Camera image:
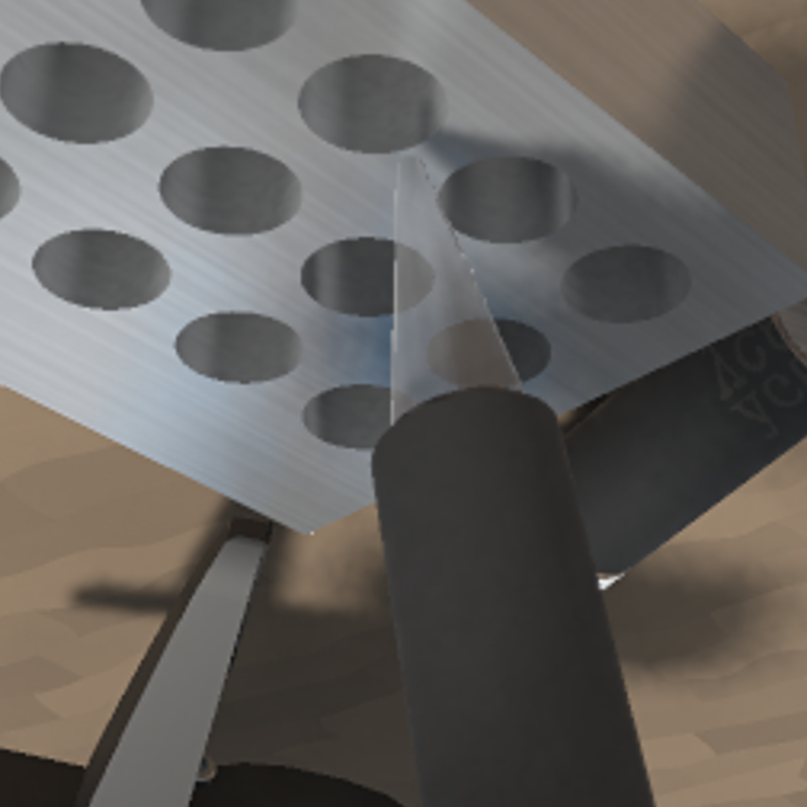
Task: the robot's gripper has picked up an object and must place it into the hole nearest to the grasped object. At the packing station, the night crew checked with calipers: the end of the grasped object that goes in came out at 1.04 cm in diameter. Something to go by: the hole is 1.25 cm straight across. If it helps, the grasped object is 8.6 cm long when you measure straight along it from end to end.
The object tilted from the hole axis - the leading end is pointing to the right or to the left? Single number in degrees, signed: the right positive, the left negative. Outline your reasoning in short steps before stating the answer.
Leading end at [409, 162]
30 mm back along its center line: [478, 506]
If it were straight, that would be at [392, 515]
The difference has a component of 84.7 px to the right
At about 14.77 px/mm, that's 84.7 / 14.77 = 5.7 mm
Its back end leans asin(5.7 / 30) = 11° that way, so its leading end points to the left
=> -11

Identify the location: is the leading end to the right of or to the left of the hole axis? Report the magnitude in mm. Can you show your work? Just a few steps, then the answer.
Leading end at [409, 162], hole at [373, 105]
Gap along the axis ≈ 4.4 mm
Pushed straight in, it lands at [411, 121]
Its miss has a component of 38.7 px to the right
Scale that way ≈ 11.97 px/mm
Offset = 38.7 / 11.97 = 3.2 mm
=> Right, 3.2 mm

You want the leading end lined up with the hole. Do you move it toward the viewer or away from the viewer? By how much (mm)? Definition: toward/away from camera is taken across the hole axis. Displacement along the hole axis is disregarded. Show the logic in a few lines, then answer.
Leading end at [409, 162], hole at [373, 105]
Gap along the axis ≈ 4.4 mm
Pushed straight in, it lands at [411, 121]
Its miss has a component of 14.0 px away from the viewer
Scale that way ≈ 7.86 px/mm
Offset = 14.0 / 7.86 = 1.8 mm
=> Toward, 1.8 mm

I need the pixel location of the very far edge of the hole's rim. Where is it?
[371, 153]

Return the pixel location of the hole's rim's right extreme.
[448, 109]

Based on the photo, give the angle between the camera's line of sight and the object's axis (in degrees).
51°
